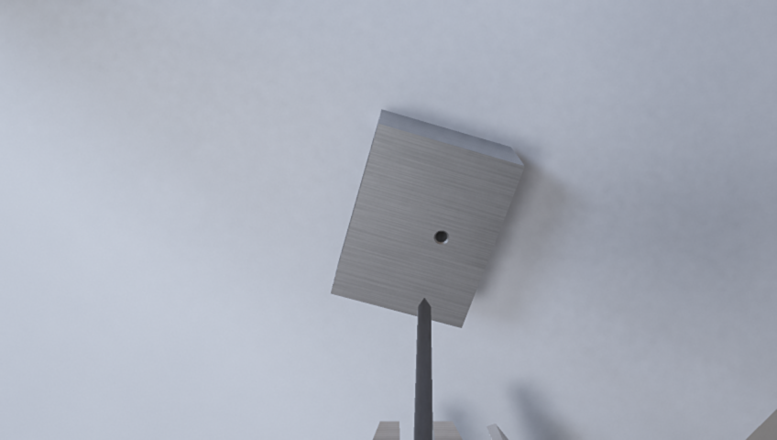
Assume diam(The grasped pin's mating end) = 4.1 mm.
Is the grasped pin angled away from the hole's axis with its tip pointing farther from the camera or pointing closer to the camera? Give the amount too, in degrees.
farther, 1 degree
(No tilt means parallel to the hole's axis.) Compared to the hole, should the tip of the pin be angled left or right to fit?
Left.
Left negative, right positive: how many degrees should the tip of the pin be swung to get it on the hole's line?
-2°
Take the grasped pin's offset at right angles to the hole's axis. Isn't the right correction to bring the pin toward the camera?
Yes
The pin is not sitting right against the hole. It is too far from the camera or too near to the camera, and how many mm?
Too far from the camera, by 2.3 mm.
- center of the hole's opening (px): [441, 237]
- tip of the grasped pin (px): [424, 298]
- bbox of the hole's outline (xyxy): [435, 231, 447, 243]
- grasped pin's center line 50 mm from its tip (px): [423, 401]
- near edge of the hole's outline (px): [440, 231]
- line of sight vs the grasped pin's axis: 28 degrees
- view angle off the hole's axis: 23 degrees
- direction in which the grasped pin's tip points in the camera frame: [0.06, -0.35, 0.94]
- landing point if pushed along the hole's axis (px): [420, 245]
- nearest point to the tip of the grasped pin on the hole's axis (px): [450, 289]
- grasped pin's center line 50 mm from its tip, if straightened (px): [432, 404]
